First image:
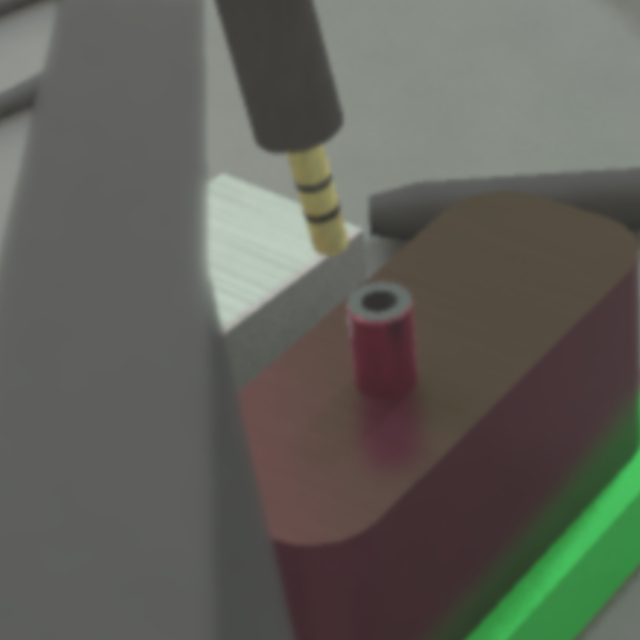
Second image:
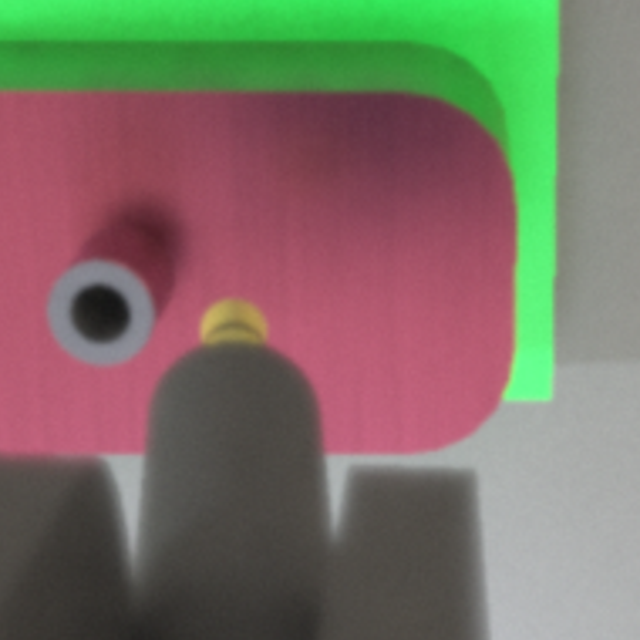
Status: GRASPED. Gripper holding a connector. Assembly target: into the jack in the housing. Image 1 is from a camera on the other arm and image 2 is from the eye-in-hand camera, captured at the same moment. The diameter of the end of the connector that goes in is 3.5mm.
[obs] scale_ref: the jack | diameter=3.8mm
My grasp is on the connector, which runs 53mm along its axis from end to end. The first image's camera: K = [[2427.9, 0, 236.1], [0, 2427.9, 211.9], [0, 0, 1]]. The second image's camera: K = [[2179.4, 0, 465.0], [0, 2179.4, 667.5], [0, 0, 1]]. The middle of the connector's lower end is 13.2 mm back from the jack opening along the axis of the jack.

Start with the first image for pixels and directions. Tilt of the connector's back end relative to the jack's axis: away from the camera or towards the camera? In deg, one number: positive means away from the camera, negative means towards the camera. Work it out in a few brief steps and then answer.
If it were straight, the connector would be seen about 55° from end-on
It's seen about 55° from end-on
Its back end leans 55 - 55 = 0°
So: 0
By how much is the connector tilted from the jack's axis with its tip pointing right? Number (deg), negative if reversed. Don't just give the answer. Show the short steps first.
Tip at (332, 248)
20 mm back along its center line: (283, 73)
If it were straight, that would be at (312, 67)
The difference has a component of 29.4 px left
At about 11.05 px/mm, that's 29.4 / 11.05 = 2.7 mm
Its back end leans asin(2.7 / 20) = 8° that way, so its tip points right
So: 8
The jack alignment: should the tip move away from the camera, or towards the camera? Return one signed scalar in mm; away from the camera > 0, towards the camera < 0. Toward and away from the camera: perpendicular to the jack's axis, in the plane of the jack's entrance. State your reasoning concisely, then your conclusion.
The first image: tip at (332, 248), jack at (379, 301)
The second image: tip at (233, 326), jack at (100, 313)
Let g be the gap along the axis, d the offset away from the first image's camera, and s the offset to the right in the first image
s ≈ -4.1 mm
In the first image it looks 5.4 mm out along the axis: 0.81 g + 0.59 d + 0.01 s = 5.4
In the second image it looks -3.4 mm out along the axis: 0.28 g + 0.92 d - 0.27 s = -3.4
Solving: g = 13.2 mm, d = -8.9 mm
So: 8.9
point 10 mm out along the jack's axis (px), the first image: (371, 219)
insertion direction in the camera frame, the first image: [0.11, 0.83, 0.55]
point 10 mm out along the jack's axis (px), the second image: (74, 355)
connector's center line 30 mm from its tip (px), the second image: (236, 560)
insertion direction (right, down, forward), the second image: [0.00, -0.39, 0.92]
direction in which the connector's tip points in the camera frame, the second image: [-0.10, -0.47, 0.88]
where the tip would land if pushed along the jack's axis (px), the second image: (254, 274)
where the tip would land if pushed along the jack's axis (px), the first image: (343, 358)
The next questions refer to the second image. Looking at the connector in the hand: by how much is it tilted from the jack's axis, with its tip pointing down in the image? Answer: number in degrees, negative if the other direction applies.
-6
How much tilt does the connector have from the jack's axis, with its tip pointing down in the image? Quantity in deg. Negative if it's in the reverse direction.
-6
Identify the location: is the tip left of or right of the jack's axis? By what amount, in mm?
right, 9.5 mm
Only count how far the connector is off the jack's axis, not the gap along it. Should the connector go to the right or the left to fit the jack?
It should go to the left.
